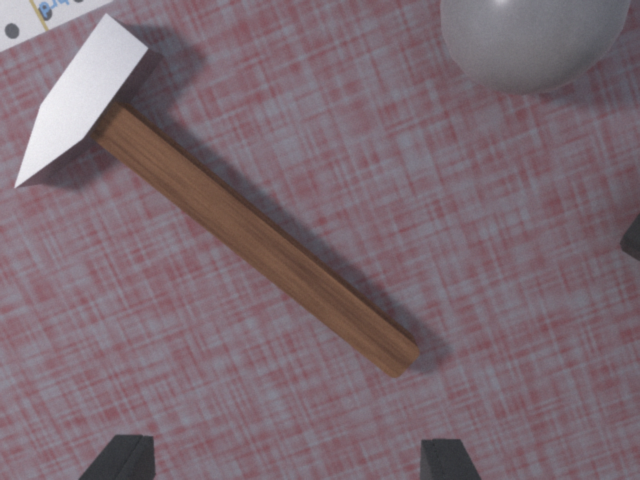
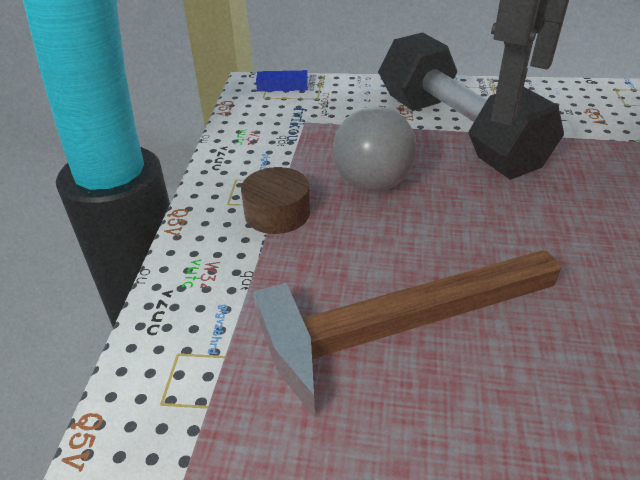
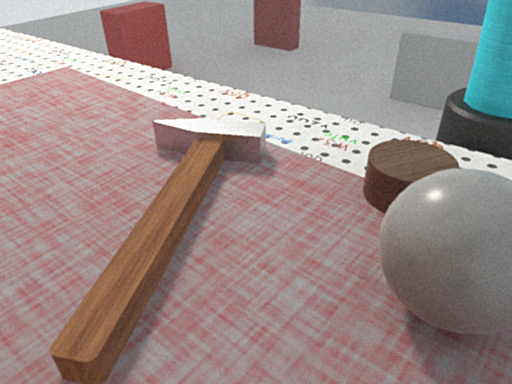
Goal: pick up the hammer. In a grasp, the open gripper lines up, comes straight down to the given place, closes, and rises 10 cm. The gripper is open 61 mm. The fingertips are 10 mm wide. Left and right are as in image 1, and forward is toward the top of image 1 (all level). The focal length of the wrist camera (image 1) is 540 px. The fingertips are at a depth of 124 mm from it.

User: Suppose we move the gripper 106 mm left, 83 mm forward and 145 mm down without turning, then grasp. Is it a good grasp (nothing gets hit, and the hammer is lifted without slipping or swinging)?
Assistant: Yes.

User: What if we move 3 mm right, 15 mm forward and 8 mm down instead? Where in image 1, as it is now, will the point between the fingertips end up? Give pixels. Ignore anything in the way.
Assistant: [303, 381]

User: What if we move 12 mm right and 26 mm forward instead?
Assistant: [341, 349]

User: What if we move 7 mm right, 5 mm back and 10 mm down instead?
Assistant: [318, 451]

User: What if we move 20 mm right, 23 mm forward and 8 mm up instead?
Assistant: [380, 377]
